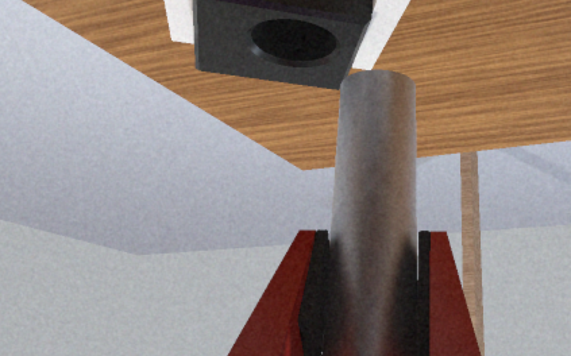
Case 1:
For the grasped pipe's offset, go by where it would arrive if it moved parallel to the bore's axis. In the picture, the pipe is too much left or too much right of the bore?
Too much right
